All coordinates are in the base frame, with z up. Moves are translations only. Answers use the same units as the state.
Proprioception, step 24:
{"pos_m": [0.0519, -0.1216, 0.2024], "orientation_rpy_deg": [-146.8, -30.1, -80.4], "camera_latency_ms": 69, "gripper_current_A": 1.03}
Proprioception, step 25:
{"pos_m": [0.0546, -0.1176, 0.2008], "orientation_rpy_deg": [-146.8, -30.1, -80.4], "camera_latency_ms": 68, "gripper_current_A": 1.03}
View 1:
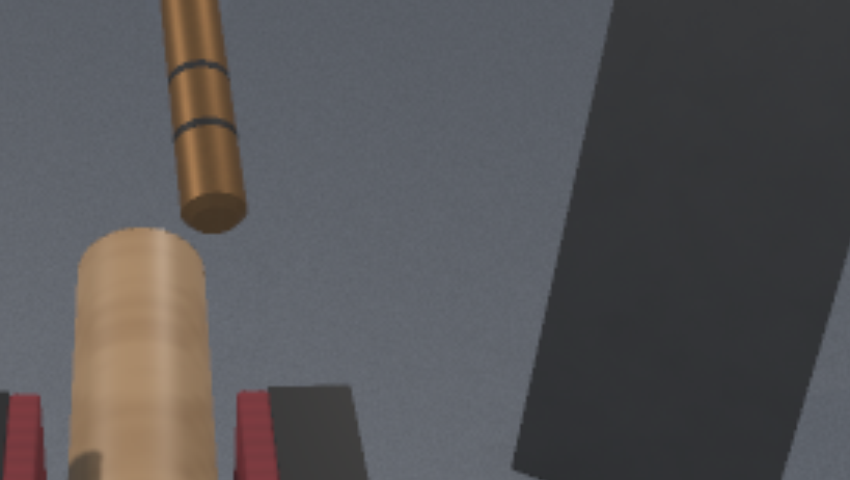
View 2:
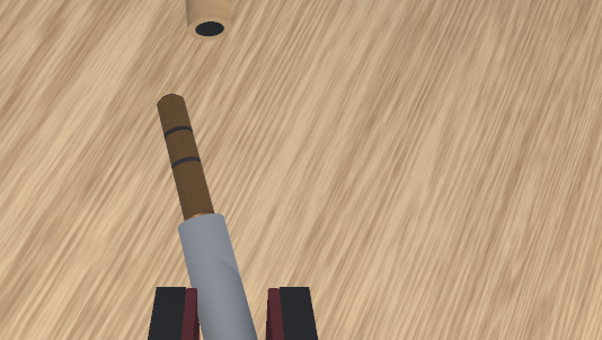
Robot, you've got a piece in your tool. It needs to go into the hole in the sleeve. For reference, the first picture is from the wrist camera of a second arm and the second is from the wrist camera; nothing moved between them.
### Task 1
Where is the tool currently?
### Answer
[0.0546, -0.1176, 0.2008]

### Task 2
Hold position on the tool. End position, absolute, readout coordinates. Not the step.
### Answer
[0.0546, -0.1176, 0.2008]

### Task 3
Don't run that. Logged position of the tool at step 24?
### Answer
[0.0519, -0.1216, 0.2024]
